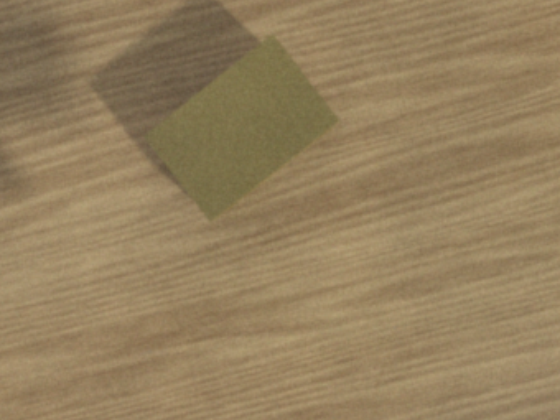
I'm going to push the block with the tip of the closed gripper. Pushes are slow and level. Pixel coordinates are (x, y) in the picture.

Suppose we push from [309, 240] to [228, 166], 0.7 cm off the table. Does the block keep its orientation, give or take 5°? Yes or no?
No
